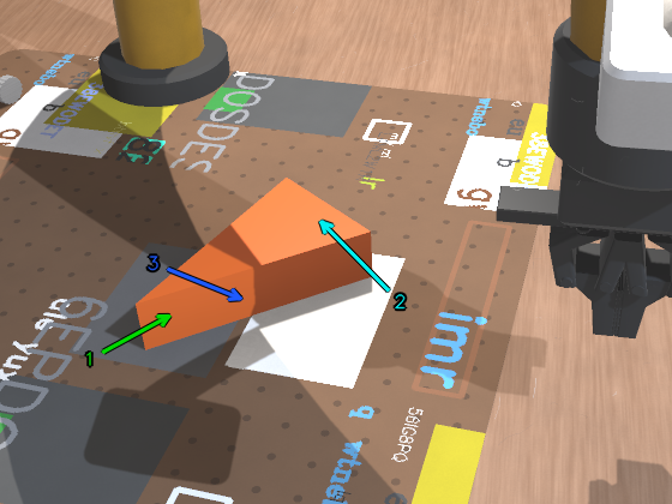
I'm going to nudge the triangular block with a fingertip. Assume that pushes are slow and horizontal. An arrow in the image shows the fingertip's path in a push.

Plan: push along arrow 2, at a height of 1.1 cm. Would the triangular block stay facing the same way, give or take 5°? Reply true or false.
false
